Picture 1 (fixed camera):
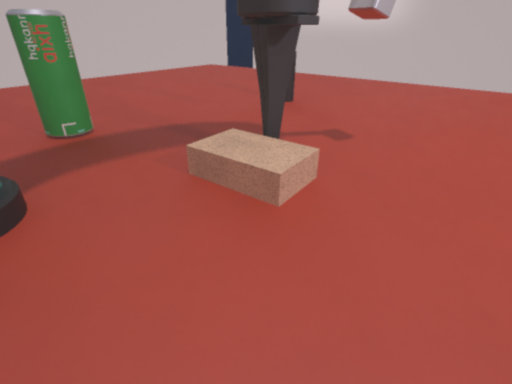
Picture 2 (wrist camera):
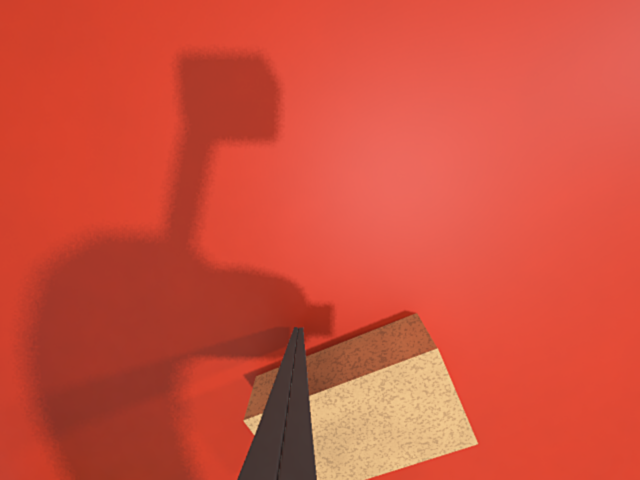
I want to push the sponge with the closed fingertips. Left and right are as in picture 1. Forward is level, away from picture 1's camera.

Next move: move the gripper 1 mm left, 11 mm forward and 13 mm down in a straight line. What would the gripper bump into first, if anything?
The table
